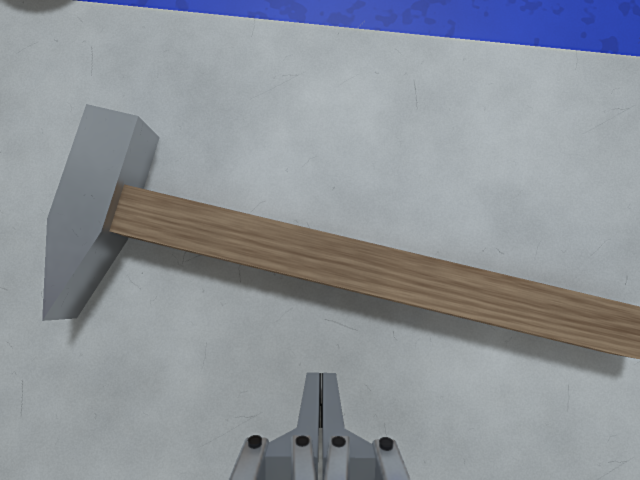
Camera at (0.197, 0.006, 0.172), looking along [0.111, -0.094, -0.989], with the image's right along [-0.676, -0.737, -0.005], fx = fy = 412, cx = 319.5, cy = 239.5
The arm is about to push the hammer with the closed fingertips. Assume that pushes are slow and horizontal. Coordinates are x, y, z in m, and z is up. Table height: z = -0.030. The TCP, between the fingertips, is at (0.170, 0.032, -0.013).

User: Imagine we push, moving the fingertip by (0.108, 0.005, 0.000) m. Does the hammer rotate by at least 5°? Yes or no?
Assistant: Yes
